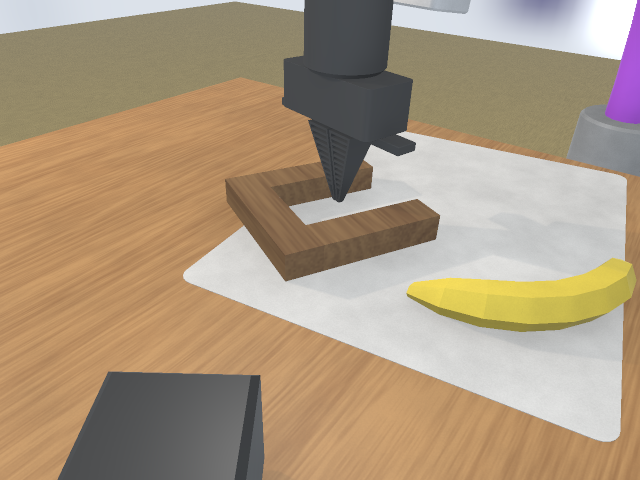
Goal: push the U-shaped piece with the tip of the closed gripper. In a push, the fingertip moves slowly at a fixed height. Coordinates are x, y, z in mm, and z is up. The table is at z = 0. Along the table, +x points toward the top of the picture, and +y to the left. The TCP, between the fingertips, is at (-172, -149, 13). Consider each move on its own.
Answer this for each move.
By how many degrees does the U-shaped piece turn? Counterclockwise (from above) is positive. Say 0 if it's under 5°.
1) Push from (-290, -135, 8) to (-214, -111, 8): -15
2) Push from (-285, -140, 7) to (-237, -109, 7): -12
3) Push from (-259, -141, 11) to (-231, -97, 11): -20
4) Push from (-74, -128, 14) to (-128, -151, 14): -8
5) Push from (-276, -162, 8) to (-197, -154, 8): 13
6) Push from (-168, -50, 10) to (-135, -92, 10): -21
